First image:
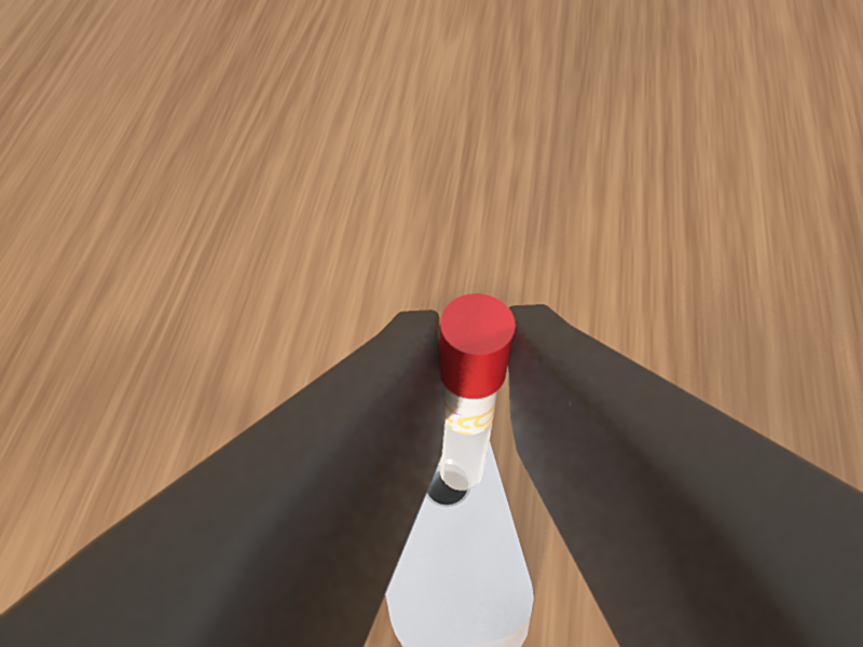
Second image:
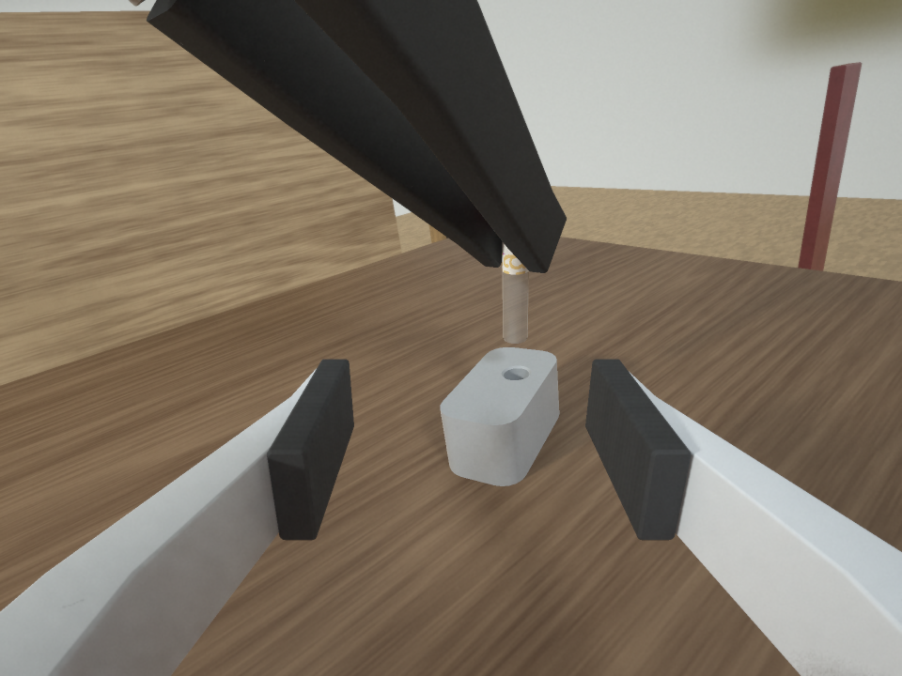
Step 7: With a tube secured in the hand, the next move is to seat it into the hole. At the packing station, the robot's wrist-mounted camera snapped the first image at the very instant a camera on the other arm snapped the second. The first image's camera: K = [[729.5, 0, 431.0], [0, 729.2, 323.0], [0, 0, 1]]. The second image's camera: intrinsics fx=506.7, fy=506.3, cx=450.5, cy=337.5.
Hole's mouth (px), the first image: (446, 482)
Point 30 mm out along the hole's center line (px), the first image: (438, 431)
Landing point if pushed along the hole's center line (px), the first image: (464, 500)
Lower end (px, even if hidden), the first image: (461, 471)
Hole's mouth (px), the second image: (516, 372)
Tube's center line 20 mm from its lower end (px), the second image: (515, 291)
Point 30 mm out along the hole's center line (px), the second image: (510, 307)
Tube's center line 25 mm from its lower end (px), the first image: (467, 419)

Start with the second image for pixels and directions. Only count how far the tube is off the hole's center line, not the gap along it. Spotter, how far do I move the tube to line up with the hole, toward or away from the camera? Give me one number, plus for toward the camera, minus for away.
-6.4 mm

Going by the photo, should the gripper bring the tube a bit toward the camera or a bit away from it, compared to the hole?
A bit away from the camera, 6.4 mm.

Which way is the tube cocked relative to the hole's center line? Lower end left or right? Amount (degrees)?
4.7° left

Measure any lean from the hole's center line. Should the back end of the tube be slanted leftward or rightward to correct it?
It should be slanted leftward.
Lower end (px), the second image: (515, 338)
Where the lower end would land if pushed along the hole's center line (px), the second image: (518, 380)

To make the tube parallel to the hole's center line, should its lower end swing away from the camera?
No

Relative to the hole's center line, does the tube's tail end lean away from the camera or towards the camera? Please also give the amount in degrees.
1.7° towards

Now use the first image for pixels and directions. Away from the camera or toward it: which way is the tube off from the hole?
toward

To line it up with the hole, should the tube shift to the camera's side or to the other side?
the other side
